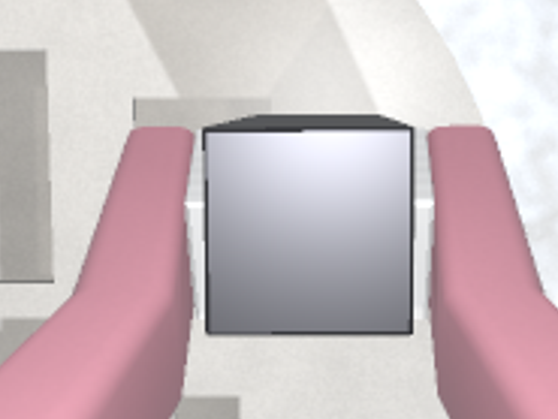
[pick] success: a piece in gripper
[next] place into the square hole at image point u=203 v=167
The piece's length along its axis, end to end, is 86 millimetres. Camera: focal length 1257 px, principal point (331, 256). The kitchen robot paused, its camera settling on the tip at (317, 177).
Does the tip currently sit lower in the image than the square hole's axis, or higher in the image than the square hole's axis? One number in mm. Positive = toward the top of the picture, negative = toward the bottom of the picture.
-1.7
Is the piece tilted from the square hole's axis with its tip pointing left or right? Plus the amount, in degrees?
0°
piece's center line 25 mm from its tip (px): (316, 188)
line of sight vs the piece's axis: 4°
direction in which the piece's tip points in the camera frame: [0.00, -0.13, 0.99]
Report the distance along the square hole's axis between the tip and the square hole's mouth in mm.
Unclear when looking along the axis: about 0 to 5 mm. A look from the side would help.
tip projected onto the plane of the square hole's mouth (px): (317, 177)
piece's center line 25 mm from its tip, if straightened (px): (316, 188)
